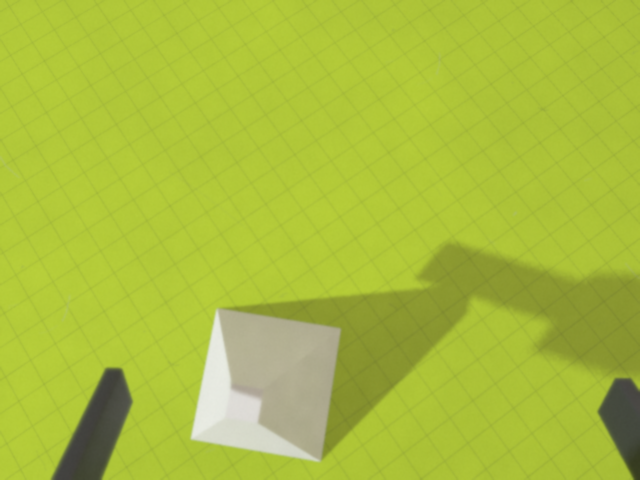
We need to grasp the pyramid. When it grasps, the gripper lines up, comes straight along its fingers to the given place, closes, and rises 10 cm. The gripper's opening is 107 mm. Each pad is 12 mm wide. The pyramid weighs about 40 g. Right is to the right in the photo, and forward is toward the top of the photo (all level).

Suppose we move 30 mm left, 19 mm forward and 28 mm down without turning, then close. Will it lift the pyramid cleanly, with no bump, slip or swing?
No

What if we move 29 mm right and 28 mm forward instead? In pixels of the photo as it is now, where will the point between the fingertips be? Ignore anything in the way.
(486, 267)
